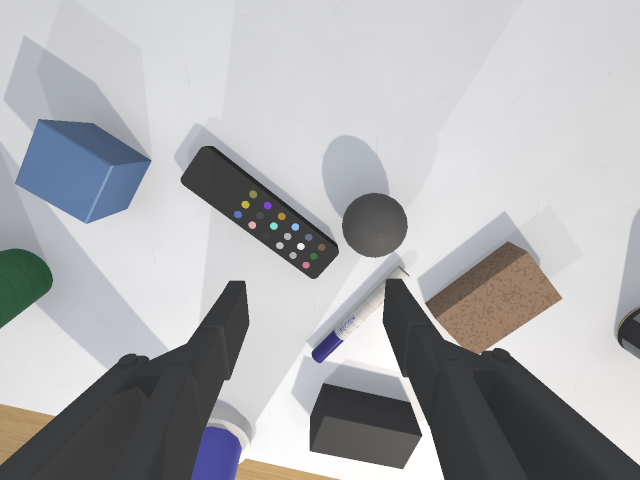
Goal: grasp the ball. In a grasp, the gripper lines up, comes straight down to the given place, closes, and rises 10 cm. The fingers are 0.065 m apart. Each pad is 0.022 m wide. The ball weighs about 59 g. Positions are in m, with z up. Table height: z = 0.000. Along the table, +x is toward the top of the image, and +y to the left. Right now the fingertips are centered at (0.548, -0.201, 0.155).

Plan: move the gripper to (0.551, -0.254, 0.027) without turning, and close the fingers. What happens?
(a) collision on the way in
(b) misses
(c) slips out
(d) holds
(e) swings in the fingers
d
